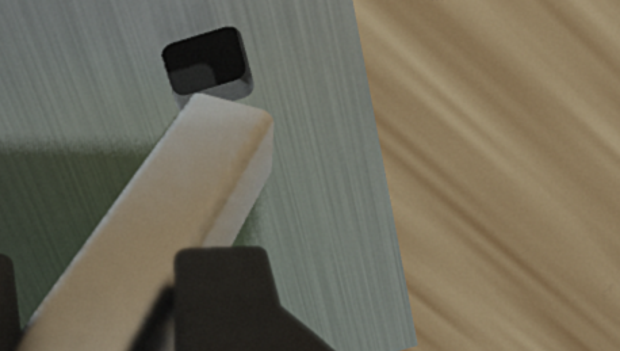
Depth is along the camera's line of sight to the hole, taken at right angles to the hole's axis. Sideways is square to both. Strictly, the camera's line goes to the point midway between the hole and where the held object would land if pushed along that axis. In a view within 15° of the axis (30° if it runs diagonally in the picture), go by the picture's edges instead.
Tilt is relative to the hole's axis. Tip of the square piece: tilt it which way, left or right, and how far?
35° to the left
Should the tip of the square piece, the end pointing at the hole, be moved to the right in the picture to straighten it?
No
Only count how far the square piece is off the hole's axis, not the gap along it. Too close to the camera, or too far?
Too far.
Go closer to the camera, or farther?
Closer.
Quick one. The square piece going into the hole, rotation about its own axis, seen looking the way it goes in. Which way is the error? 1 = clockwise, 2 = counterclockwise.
1
